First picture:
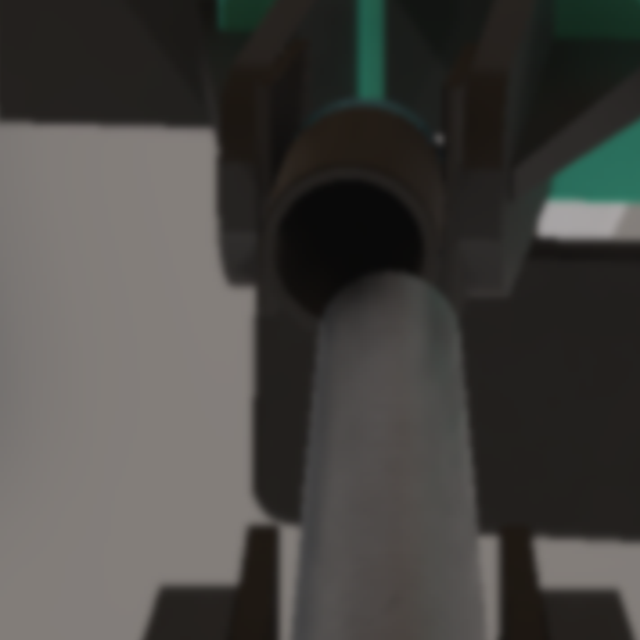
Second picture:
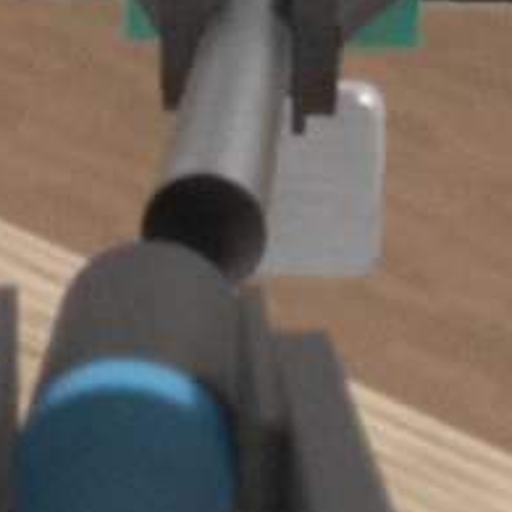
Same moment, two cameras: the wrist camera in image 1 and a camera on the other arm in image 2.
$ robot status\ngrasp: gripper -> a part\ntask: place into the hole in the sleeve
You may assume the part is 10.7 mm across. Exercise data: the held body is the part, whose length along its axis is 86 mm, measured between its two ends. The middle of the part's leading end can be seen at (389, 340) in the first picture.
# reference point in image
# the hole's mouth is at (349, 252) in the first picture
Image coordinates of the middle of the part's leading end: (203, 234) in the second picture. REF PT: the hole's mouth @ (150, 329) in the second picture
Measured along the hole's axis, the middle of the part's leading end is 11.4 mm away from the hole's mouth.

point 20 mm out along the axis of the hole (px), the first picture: (334, 320)
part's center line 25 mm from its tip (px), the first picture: (389, 447)
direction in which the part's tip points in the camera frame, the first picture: [0.03, -0.16, 0.99]
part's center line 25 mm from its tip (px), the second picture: (223, 148)
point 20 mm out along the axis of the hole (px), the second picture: (165, 243)
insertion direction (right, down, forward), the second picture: [-0.08, 0.17, -0.98]
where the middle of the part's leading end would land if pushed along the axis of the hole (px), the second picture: (197, 282)
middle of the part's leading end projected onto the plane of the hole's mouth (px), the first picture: (394, 300)
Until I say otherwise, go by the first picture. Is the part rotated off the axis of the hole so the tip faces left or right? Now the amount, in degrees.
2° left
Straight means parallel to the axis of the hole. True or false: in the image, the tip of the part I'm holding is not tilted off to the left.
False
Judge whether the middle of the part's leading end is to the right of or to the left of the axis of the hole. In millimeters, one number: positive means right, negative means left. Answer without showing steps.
+4
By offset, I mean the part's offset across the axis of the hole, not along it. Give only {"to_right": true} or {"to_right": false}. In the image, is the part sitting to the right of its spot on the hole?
{"to_right": true}
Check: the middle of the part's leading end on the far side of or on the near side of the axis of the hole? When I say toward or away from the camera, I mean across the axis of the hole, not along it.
far side
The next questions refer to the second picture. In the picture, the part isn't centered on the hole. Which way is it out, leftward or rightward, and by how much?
Rightward, 3 mm
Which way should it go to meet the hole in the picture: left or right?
Left
